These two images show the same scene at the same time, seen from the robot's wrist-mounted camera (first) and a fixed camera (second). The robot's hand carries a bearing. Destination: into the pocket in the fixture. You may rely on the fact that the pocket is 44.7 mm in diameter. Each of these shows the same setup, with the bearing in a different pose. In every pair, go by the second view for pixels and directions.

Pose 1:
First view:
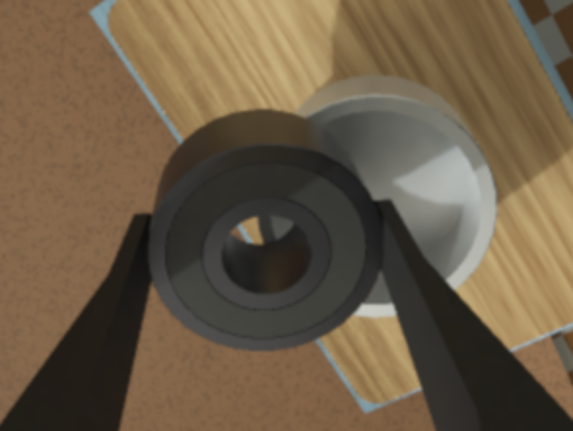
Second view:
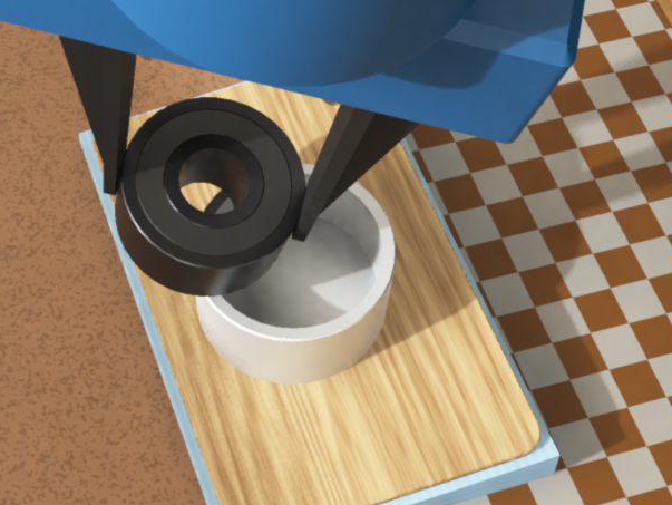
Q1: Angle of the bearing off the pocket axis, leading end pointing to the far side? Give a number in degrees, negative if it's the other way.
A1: +9
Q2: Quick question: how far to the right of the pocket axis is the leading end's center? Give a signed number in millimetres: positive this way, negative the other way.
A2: -23
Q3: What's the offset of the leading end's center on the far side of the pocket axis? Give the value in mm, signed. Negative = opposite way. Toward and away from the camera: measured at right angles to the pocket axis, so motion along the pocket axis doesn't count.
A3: +8
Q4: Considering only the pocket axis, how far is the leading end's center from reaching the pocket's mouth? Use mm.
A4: 5 mm

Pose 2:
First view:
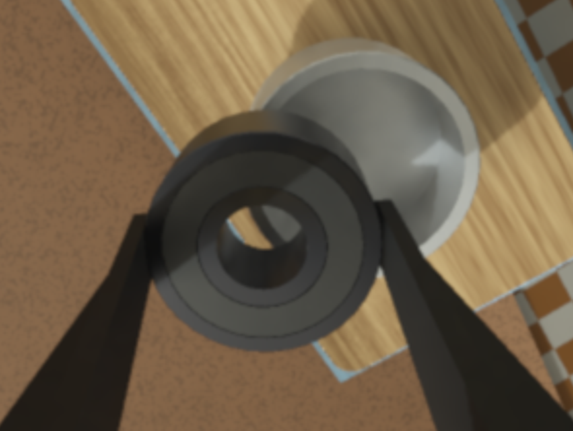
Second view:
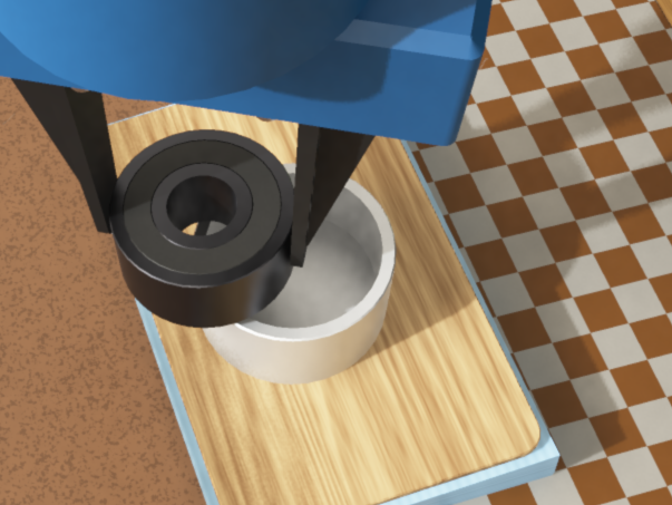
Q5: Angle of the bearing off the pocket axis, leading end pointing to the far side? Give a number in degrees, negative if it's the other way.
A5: -2
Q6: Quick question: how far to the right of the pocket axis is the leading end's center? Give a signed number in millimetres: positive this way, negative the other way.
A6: -22
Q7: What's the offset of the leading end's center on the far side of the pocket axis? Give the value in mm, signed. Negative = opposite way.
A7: -2
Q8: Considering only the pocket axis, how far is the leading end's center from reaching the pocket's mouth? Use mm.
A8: 4 mm
